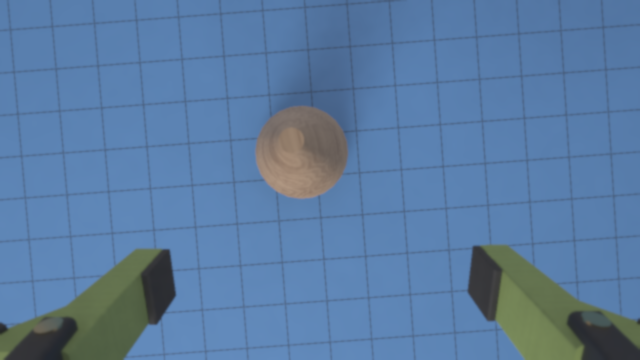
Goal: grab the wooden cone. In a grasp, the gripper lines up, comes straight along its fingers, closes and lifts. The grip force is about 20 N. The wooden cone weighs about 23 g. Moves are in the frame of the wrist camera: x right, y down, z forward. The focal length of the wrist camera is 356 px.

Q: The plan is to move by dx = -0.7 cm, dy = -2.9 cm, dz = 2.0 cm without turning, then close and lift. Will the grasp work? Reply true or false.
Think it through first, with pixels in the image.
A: Open fingertips: [177, 178] and [426, 175]
Their height above the table: 4.6 cm
Way in: clear.
The fingers overlap it by 0.7 cm from their tips.
They meet a corner or a slope.
That's too steep for friction to hold.
Answer: false
